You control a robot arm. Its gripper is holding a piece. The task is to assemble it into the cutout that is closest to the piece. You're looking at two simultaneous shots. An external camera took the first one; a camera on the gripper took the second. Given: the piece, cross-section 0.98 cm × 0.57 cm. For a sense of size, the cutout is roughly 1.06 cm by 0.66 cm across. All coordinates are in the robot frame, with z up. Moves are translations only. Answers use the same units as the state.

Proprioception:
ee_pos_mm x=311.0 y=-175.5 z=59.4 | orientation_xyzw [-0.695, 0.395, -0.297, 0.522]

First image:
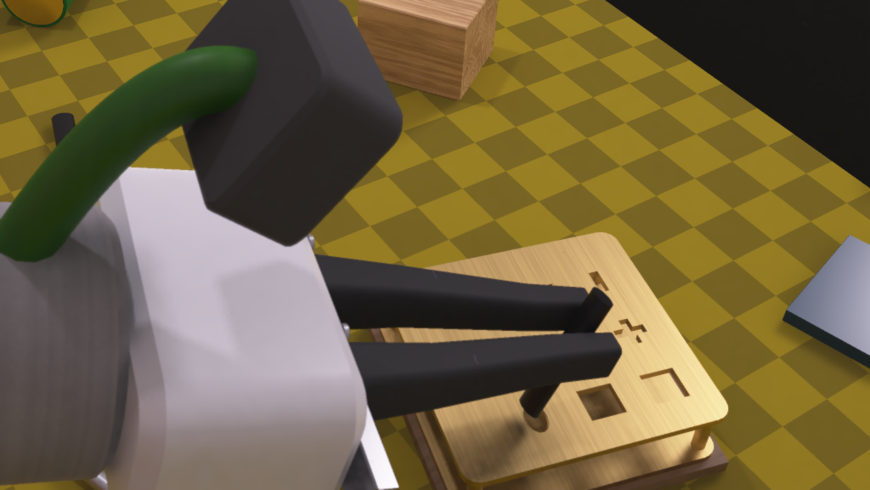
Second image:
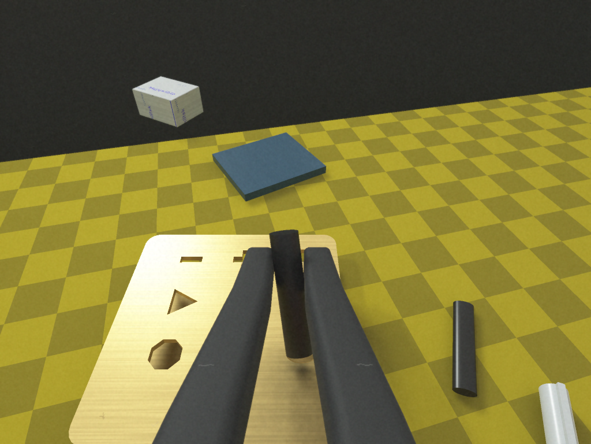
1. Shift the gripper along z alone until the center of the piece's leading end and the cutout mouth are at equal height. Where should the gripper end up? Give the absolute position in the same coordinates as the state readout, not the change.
x=311.0 y=-175.5 z=54.0

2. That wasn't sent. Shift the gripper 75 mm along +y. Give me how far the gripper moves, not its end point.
x=0.0 y=75.0 z=0.0

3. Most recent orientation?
[-0.695, 0.395, -0.297, 0.522]
